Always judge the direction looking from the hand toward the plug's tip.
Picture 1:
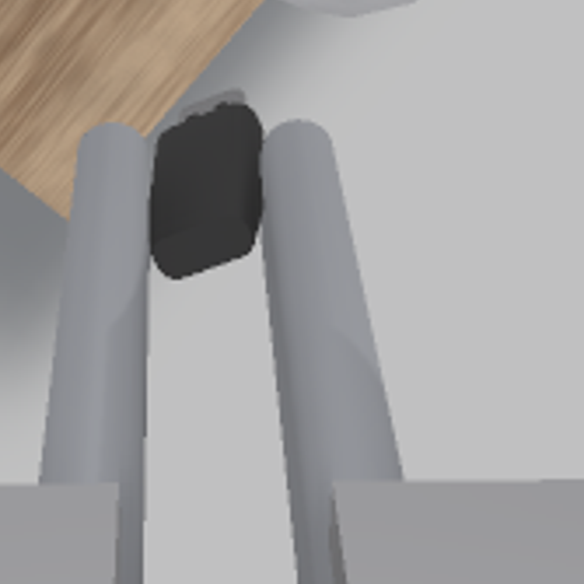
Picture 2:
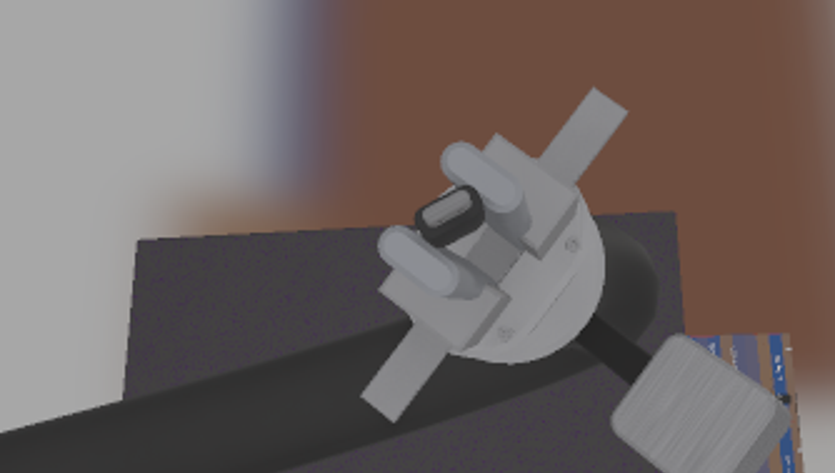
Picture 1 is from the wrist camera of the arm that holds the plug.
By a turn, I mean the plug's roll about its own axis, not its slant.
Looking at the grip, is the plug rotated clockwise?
No
